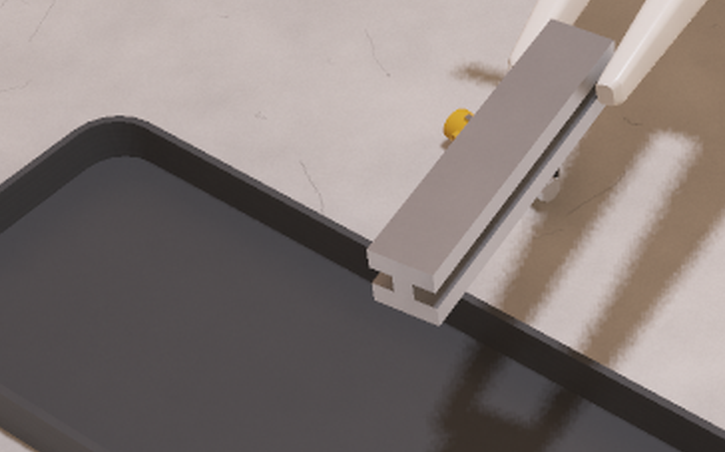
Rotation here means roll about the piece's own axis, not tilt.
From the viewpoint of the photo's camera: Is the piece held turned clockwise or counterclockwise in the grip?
clockwise

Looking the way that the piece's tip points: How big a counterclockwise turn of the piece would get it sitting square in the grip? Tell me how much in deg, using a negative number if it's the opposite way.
-6

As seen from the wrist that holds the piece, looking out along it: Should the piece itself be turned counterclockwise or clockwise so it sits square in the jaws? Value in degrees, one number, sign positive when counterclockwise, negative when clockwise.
-6

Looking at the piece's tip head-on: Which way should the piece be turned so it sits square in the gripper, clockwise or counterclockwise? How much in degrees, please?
counterclockwise, 6°
